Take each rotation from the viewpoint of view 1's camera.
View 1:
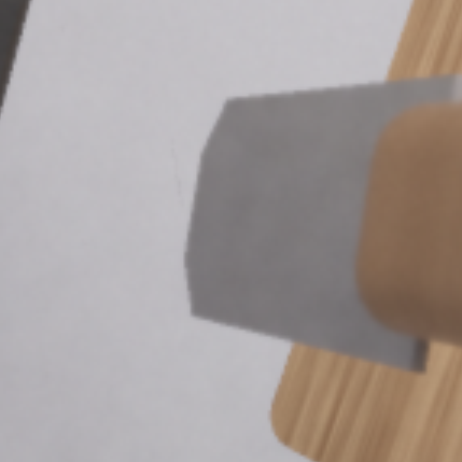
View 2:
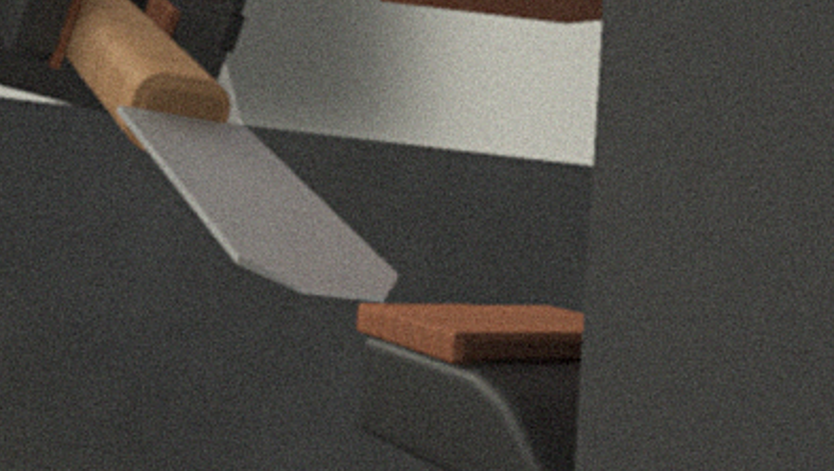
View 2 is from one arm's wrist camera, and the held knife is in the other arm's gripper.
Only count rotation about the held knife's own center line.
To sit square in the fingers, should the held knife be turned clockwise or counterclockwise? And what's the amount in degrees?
counterclockwise, 5.0°
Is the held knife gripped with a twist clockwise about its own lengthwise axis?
yes
